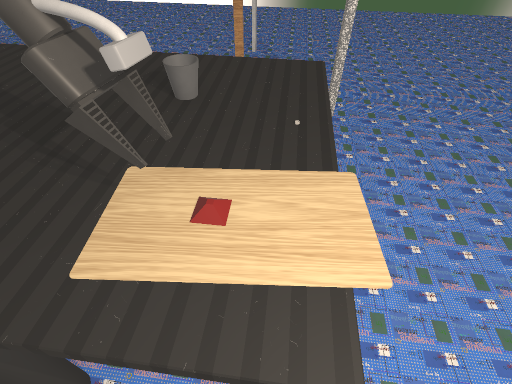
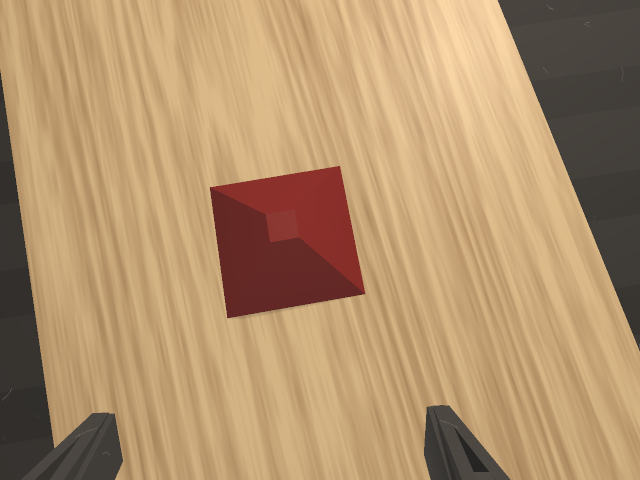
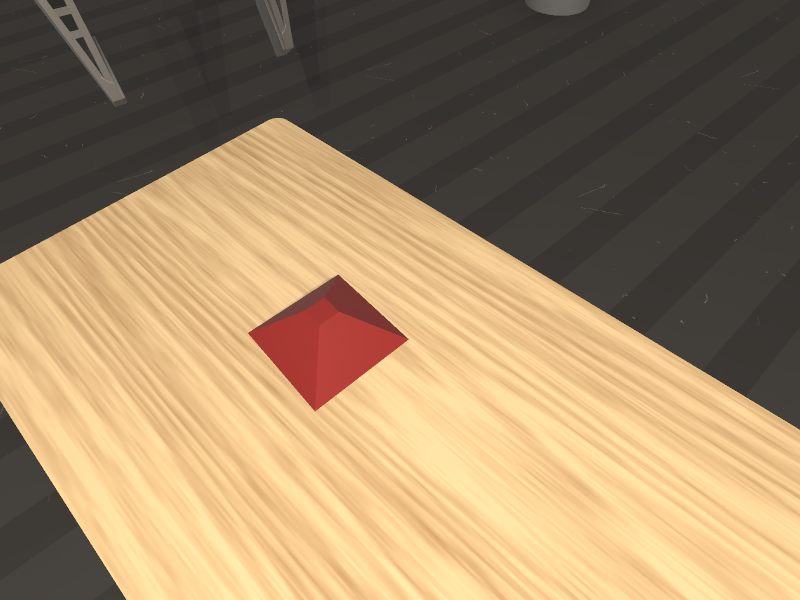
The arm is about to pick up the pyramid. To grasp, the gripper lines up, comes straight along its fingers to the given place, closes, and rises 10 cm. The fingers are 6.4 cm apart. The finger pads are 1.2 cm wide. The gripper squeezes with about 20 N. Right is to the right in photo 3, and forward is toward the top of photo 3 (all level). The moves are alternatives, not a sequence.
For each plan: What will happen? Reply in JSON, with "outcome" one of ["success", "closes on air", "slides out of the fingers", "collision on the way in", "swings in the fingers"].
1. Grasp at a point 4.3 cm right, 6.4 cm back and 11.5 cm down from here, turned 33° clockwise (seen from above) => {"outcome": "collision on the way in"}
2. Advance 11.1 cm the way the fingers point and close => {"outcome": "slides out of the fingers"}
